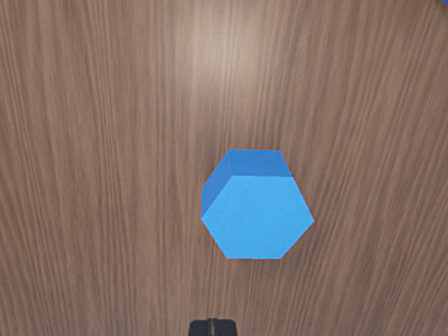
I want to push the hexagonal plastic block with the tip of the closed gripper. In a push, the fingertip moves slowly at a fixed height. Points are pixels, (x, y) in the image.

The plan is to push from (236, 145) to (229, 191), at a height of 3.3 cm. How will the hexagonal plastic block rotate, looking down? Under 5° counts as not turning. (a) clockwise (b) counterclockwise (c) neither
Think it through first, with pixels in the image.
In the image, it goes mostly down.
The center of mass is at (254, 203). Projected to the push's height, it's at (255, 211).
The push's line passes left of the center of mass.
Pushing down, left of the center of mass, turns it counterclockwise.
Answer: b
